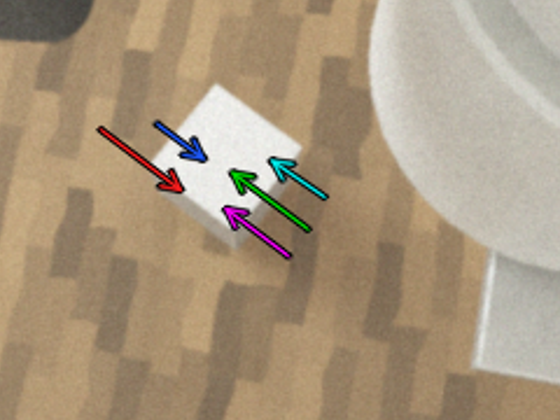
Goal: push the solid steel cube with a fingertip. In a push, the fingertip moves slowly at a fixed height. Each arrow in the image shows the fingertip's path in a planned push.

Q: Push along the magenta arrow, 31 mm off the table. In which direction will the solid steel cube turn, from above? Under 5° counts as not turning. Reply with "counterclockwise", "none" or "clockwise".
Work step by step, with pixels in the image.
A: The push goes from (288, 256) to (226, 209).
In the image, it goes mostly left.
The center of mass is at (226, 170). Projected to the push's height, it's at (226, 164).
The push's line passes below the center of mass.
Pushing left, below the center of mass, turns it clockwise.
Answer: clockwise
